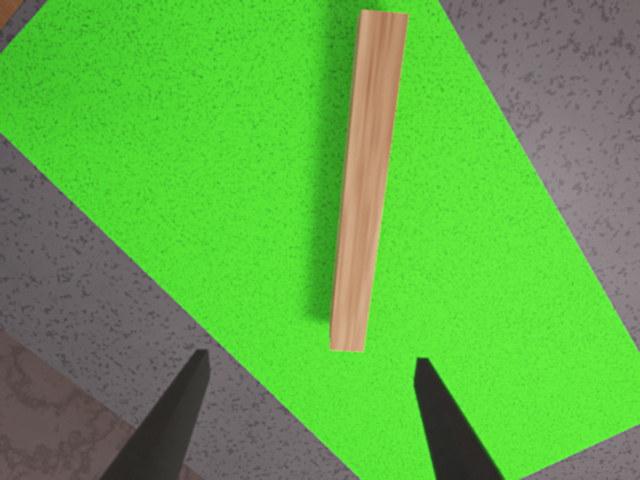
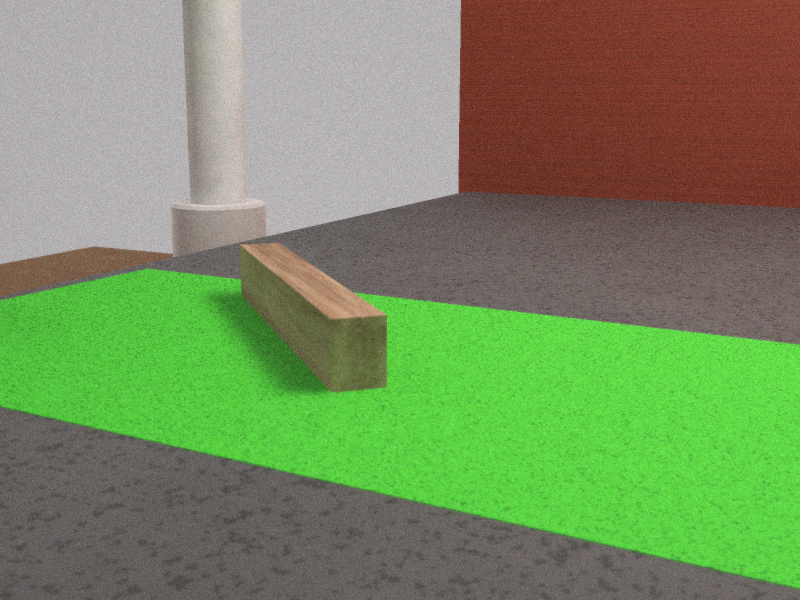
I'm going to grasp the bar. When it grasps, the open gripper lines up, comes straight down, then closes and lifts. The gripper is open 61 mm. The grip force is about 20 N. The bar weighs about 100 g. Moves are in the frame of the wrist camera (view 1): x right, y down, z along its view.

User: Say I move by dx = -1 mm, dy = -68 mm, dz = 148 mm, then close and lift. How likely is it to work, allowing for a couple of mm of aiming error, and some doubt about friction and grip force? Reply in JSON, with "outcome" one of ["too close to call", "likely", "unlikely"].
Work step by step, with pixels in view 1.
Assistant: Open fingertips: (269, 192) and (360, 195)
Their height above the table: 9 mm
Way in: a finger hits the bar at (363, 198).
Answer: {"outcome": "unlikely"}

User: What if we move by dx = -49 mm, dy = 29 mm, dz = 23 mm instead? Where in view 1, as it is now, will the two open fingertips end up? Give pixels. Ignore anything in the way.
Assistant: (90, 422) and (262, 428)

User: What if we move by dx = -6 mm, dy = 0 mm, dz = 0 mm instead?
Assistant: (189, 361) and (394, 368)

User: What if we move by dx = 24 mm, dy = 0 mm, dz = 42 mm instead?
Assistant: (298, 329) and (449, 335)

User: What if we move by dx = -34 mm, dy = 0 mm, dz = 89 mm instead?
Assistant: (192, 309) and (309, 313)

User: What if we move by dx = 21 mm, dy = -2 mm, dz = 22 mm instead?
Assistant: (287, 337) and (460, 343)

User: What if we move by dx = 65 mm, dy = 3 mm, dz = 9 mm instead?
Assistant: (420, 364) and (610, 371)

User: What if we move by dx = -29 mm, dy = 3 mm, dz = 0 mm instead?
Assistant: (112, 370) and (317, 377)

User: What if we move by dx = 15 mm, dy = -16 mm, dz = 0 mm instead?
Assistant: (260, 306) and (465, 314)
